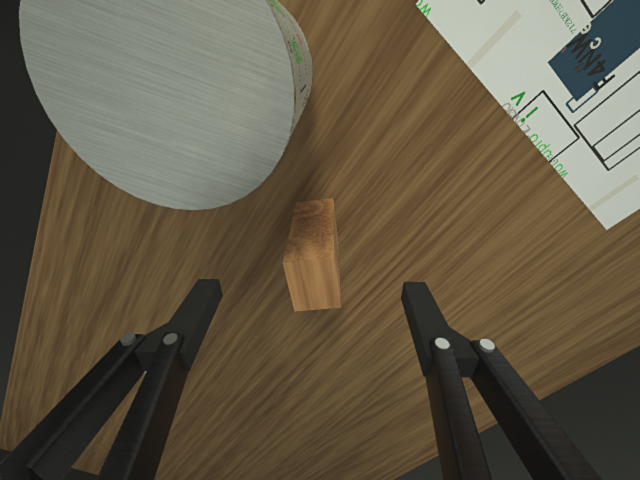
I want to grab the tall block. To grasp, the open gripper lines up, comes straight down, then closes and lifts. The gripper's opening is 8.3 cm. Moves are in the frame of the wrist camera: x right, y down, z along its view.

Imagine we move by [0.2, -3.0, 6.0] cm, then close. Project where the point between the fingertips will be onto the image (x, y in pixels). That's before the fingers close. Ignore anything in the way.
[316, 229]

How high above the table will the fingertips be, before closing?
2.9 cm

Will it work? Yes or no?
Yes
